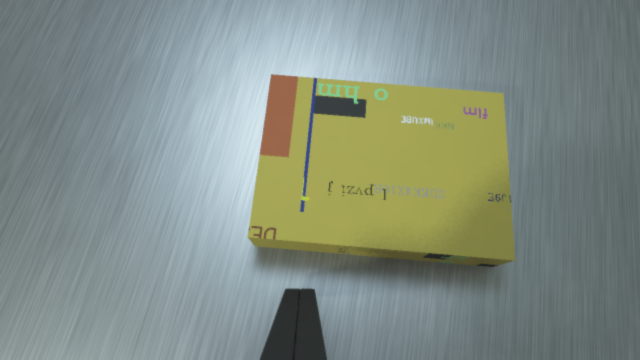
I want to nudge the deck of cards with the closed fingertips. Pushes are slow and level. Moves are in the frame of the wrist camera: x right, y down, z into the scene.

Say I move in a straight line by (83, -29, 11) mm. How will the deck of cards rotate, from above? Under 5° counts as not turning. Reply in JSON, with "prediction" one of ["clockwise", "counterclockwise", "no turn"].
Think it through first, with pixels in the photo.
The push goes from (300, 295) to (506, 215).
In the photo, it goes mostly right.
The center of mass is at (380, 169).
The push's line passes below the center of mass.
Pushing right, below the center of mass, turns it counterclockwise.
Answer: {"prediction": "counterclockwise"}

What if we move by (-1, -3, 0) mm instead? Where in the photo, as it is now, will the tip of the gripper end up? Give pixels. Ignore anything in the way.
(298, 287)

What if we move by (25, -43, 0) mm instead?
(366, 180)

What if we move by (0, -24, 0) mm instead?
(300, 231)

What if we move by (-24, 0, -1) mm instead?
(236, 296)
